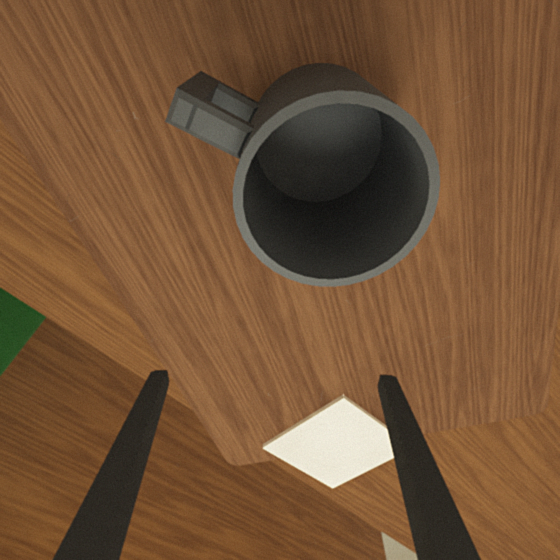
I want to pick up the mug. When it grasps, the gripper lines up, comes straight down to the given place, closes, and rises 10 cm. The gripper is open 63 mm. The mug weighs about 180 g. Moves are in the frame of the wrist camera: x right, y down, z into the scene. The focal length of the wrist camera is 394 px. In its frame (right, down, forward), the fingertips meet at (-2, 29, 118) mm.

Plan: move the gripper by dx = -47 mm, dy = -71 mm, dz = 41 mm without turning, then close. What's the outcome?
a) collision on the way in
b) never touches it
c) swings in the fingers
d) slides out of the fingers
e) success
a

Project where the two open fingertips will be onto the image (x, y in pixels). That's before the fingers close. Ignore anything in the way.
(81, 175) and (237, 179)
